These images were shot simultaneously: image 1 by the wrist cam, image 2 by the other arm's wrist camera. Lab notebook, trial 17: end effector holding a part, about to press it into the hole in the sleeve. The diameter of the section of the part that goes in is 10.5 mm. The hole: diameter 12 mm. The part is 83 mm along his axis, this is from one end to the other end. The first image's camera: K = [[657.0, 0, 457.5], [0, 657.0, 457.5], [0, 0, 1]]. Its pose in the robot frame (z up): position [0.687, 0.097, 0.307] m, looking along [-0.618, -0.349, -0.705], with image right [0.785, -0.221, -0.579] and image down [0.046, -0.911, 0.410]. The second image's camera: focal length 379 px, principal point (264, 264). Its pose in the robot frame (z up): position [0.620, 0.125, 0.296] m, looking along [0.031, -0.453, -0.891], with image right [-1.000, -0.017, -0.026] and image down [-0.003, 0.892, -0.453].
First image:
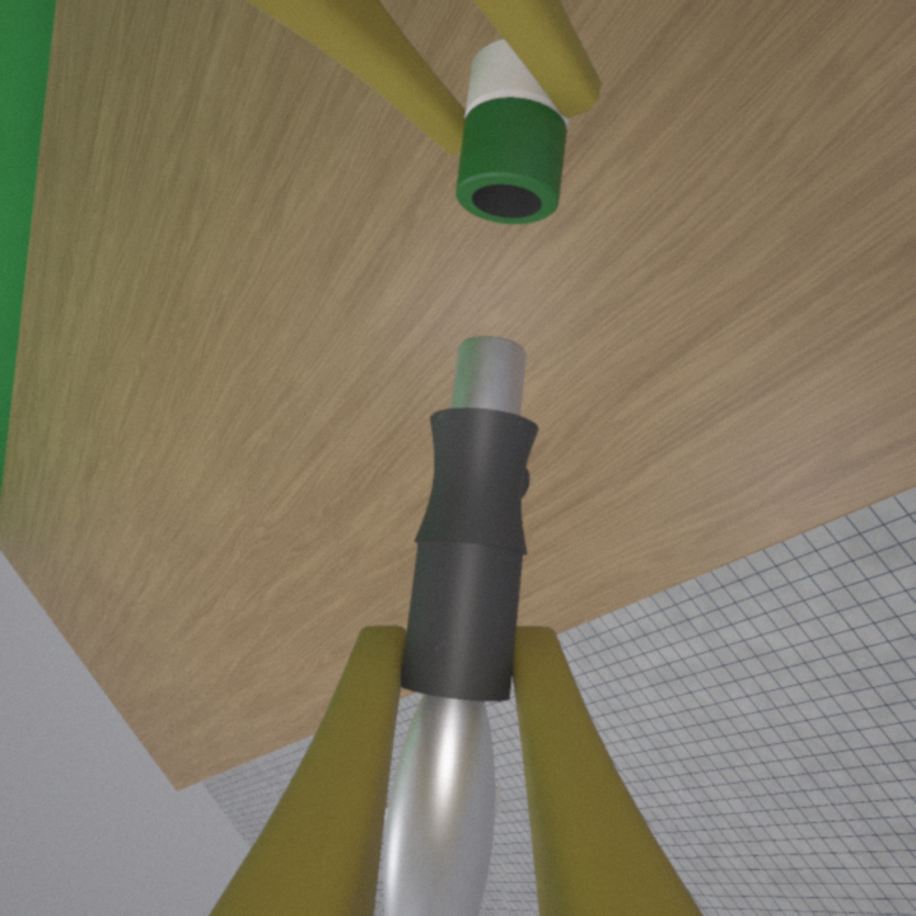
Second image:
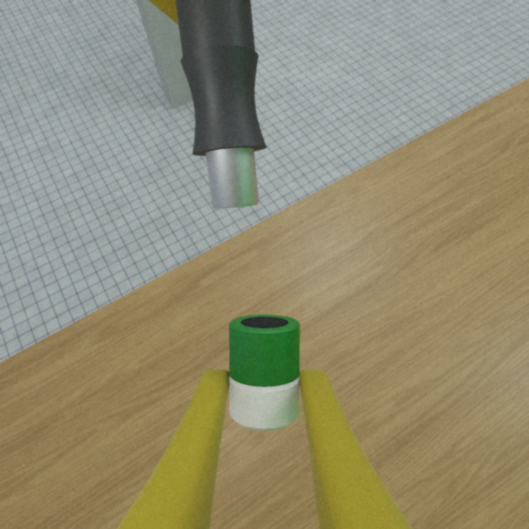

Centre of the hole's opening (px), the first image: (506, 202)
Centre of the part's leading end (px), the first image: (492, 349)
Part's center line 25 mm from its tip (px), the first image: (474, 512)
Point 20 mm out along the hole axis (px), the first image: (492, 316)
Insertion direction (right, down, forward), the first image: [0.12, -0.99, 0.08]
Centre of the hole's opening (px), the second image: (264, 322)
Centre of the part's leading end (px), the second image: (235, 206)
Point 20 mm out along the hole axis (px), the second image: (264, 241)
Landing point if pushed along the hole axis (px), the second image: (236, 329)
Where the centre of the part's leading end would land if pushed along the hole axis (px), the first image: (513, 173)

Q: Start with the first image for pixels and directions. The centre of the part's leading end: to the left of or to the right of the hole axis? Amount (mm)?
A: 1 mm right

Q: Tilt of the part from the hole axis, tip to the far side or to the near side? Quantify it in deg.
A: 8.1° to the far side

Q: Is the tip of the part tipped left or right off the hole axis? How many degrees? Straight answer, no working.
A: 0.6° left

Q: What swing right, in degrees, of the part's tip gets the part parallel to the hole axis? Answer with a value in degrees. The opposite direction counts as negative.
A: 0.6

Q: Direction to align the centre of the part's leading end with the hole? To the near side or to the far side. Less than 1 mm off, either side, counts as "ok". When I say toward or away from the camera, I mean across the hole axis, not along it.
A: Far side

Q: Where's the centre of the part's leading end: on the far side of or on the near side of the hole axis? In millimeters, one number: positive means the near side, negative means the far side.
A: 10
